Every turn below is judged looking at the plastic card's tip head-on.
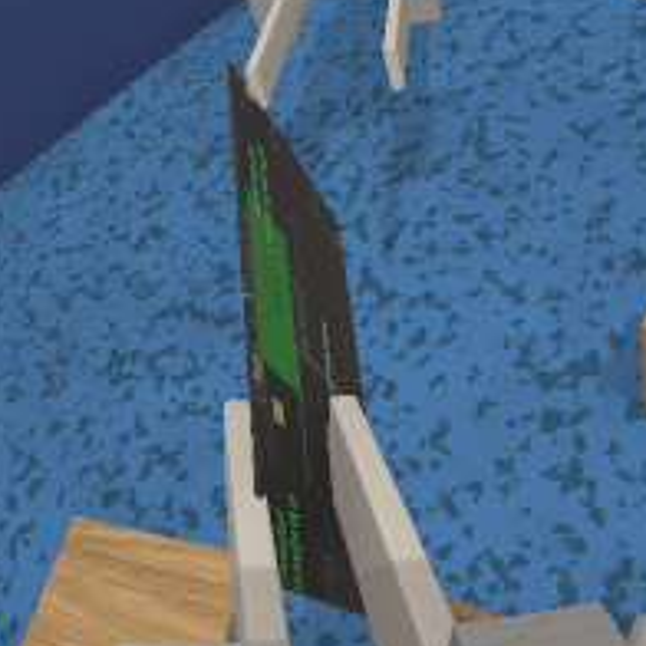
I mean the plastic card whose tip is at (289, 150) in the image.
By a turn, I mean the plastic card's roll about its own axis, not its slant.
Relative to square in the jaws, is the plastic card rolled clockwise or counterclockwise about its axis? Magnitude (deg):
27° clockwise
